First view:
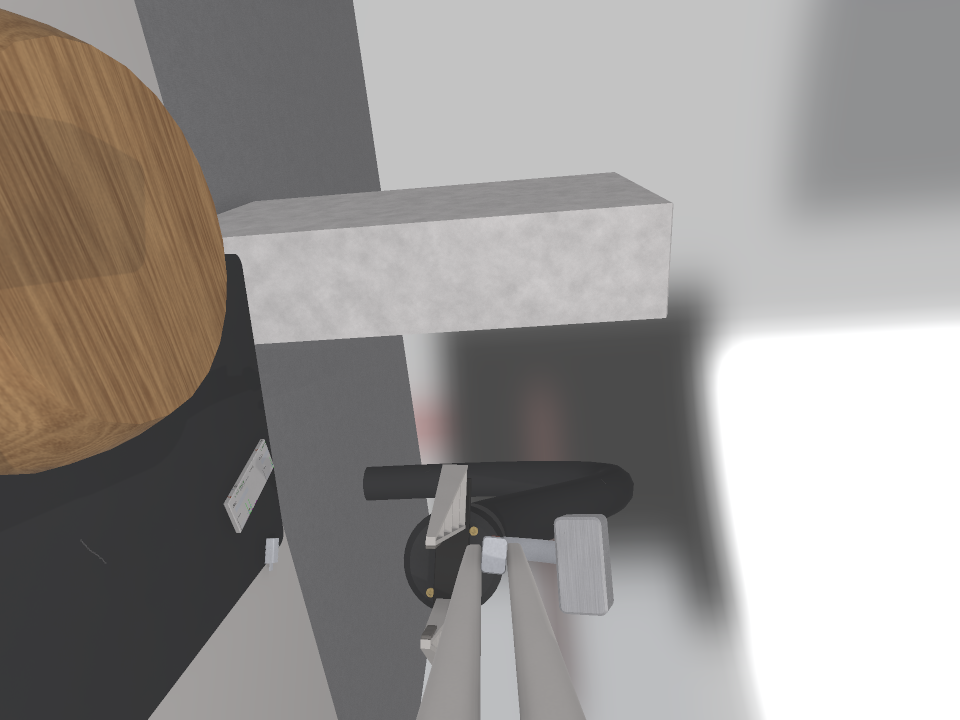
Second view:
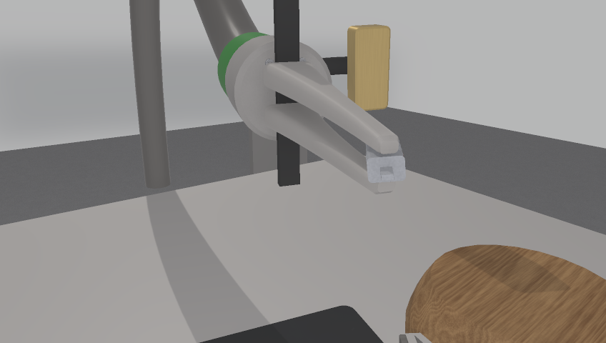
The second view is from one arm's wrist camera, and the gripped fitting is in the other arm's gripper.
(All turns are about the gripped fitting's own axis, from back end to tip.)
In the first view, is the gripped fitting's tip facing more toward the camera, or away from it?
Away
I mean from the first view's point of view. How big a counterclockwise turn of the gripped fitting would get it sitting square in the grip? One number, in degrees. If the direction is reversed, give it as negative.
7
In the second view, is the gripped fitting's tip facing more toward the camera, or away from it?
Toward
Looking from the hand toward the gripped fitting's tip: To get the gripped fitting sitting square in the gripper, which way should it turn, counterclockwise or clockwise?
Counterclockwise
